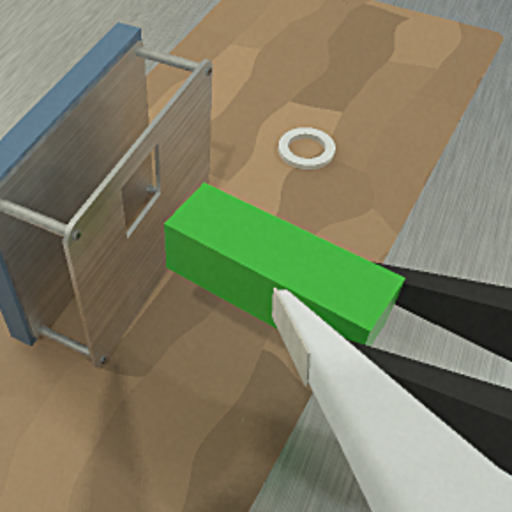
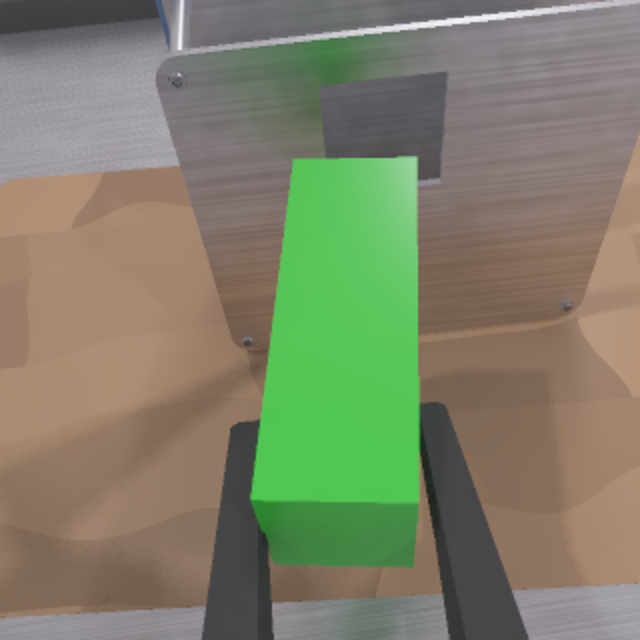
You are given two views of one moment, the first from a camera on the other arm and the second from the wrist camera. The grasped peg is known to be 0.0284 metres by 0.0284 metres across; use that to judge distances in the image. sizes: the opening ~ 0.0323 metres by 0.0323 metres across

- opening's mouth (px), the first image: (142, 191)
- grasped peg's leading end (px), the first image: (184, 225)
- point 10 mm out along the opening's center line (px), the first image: (162, 198)
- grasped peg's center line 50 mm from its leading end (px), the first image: (287, 278)
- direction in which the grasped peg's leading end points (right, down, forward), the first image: [-0.79, -0.46, 0.41]
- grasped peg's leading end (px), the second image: (356, 209)
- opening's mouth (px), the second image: (384, 138)
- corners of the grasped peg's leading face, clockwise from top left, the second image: (293, 159), (416, 157), (412, 253), (305, 254)
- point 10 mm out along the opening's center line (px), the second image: (389, 162)
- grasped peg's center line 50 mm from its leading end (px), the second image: (348, 369)
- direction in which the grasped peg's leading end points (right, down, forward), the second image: [0.05, -0.87, 0.49]
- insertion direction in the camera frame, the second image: [-0.09, -0.87, 0.49]
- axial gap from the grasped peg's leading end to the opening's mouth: 2.67 cm
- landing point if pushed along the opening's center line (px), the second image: (347, 141)
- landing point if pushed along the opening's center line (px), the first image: (131, 205)
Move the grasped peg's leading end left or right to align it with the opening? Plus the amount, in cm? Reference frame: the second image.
right, 0.99 cm
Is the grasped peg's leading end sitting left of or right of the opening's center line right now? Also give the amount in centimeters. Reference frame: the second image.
left, 0.99 cm
